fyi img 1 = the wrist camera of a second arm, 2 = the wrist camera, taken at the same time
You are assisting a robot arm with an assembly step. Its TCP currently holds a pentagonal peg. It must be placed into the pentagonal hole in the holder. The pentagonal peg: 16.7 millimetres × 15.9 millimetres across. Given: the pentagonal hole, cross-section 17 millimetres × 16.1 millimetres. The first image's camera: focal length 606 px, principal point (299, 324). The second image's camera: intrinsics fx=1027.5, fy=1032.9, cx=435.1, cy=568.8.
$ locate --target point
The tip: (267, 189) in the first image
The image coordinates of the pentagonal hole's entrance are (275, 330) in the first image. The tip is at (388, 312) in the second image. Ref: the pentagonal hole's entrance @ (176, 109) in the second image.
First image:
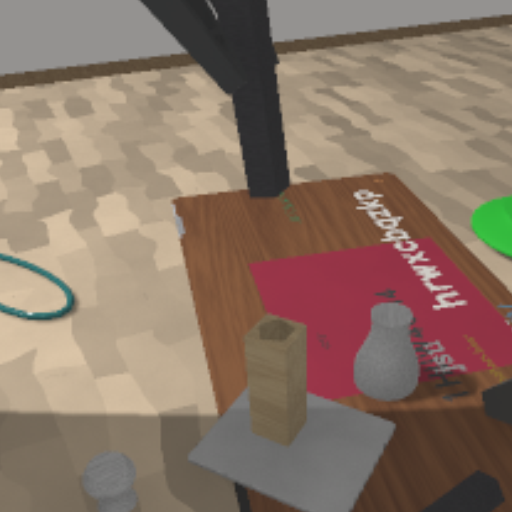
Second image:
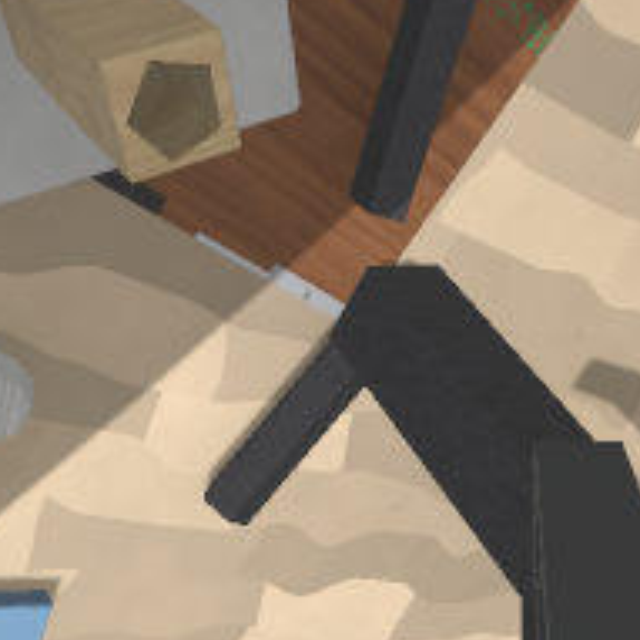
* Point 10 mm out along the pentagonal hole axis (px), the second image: (201, 132)
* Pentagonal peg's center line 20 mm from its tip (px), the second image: (464, 407)
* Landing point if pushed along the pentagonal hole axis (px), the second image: (178, 117)
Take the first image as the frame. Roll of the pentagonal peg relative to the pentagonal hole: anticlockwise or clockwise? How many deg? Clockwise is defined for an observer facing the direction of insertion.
0°
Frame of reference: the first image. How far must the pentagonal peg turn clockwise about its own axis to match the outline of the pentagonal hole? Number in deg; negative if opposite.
0
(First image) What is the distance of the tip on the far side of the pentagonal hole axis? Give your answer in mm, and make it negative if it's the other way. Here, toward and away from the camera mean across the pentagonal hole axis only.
-1.2
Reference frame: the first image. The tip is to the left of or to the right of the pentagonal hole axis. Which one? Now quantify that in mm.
0.7 mm left
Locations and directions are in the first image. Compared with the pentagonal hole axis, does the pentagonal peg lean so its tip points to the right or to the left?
Right
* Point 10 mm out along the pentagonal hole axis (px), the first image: (274, 311)
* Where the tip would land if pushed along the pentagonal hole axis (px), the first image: (274, 331)
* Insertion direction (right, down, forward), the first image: [0.01, 0.80, 0.60]
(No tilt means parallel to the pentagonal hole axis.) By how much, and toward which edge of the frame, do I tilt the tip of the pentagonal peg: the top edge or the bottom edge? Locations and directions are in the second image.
4° toward the bottom edge
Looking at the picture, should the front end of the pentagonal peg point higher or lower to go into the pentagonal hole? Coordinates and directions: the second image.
lower
